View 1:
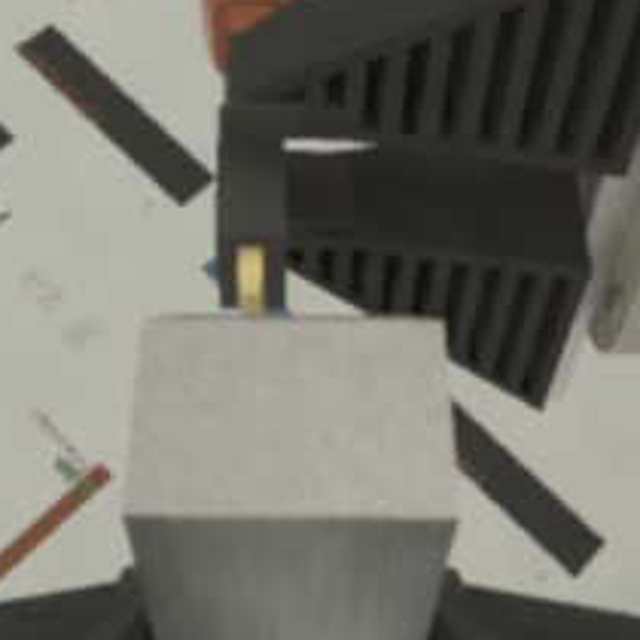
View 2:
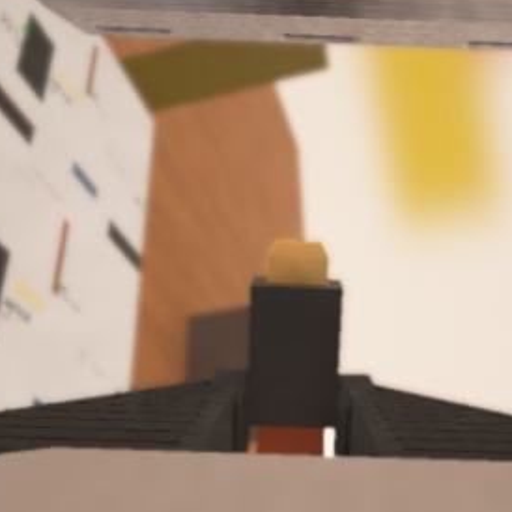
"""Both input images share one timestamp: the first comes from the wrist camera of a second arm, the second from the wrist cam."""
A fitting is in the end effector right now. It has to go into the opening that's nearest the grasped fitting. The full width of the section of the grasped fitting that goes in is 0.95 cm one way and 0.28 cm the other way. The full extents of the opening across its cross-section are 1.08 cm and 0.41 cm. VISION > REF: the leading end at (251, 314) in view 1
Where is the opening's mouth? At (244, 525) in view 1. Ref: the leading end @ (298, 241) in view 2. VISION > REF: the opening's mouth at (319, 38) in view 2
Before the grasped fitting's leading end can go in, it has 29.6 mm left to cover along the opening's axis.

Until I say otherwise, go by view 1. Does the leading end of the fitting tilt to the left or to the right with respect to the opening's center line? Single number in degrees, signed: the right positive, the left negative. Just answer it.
1
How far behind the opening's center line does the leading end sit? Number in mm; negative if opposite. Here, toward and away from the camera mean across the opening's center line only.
2.1
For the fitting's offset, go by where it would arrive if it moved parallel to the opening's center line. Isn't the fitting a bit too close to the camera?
No
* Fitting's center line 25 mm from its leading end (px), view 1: (252, 166)
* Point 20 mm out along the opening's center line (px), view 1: (249, 368)
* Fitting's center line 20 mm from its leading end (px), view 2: (293, 366)
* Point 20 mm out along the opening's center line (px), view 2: (314, 178)
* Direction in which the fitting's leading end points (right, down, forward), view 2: [0.04, -0.98, -0.21]
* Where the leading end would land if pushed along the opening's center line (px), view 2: (305, 38)
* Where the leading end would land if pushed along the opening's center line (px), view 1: (243, 534)
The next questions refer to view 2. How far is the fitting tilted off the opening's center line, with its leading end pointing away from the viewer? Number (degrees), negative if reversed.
-1
